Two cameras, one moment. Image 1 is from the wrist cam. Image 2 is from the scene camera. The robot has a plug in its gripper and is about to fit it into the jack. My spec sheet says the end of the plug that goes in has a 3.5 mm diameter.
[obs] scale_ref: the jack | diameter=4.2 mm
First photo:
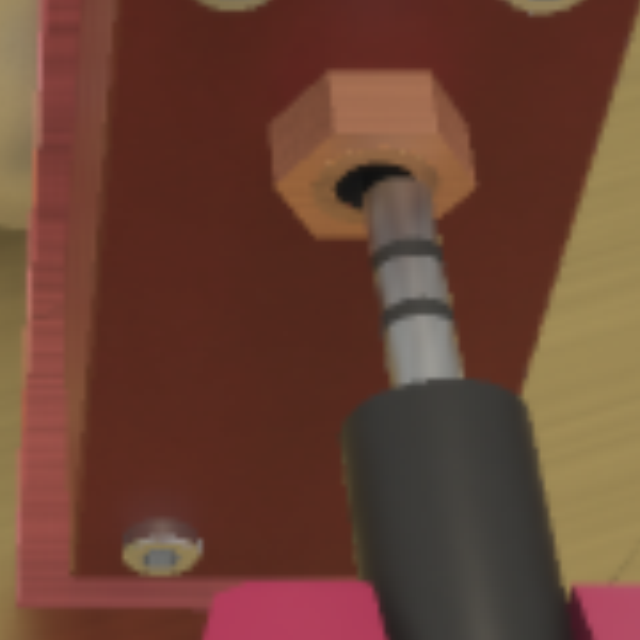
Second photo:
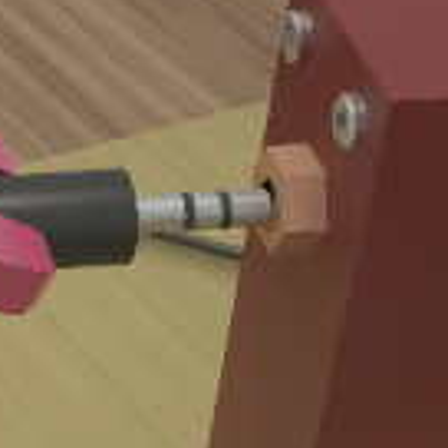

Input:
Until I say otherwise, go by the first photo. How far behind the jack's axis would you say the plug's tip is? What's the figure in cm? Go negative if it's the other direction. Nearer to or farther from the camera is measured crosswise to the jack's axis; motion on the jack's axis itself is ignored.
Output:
0.02
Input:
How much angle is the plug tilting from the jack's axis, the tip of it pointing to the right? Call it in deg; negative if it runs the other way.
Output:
-2
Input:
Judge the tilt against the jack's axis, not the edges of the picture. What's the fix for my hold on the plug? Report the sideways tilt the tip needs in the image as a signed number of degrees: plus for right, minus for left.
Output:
2°
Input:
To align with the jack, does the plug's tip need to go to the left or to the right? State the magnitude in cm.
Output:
Left, 0.10 cm
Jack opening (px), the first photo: (375, 186)
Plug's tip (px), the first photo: (395, 190)
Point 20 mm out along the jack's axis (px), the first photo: (419, 538)
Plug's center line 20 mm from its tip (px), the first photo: (453, 543)
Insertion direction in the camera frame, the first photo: [0.00, -0.76, 0.65]
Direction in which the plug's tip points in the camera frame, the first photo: [-0.03, -0.76, 0.65]
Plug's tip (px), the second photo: (269, 206)
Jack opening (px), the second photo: (268, 200)
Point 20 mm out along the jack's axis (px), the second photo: (58, 209)
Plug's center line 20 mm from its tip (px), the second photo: (60, 220)
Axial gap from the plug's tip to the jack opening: 0.02 cm
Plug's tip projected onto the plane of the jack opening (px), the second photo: (271, 206)
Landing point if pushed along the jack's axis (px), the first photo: (395, 187)
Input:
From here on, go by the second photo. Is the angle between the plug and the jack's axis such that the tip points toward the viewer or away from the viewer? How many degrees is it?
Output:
Away, 1°
